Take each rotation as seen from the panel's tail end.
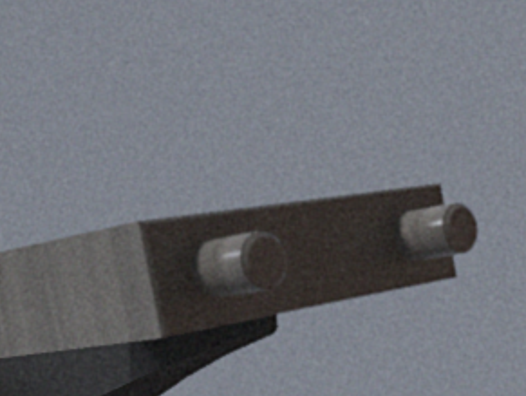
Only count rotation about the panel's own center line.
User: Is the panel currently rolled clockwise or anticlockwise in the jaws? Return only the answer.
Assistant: Clockwise
